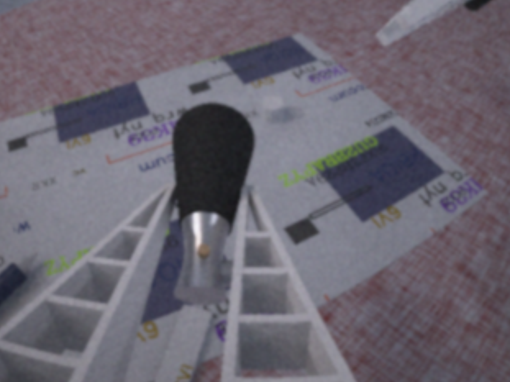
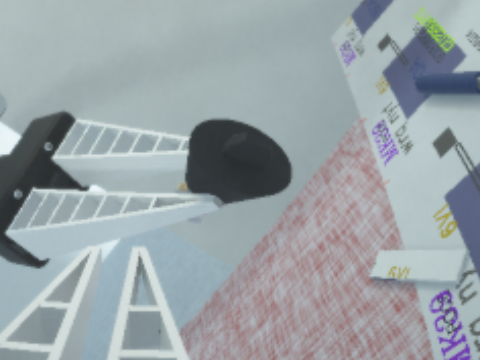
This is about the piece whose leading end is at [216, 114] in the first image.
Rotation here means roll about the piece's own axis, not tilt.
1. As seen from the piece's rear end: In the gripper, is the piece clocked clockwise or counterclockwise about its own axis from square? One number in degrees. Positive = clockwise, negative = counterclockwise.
8
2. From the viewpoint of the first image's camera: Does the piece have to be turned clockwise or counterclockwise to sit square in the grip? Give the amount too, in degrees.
Counterclockwise, 8 degrees
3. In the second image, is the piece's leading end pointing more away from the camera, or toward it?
Toward
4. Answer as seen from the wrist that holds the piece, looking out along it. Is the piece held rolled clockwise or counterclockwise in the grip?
Clockwise
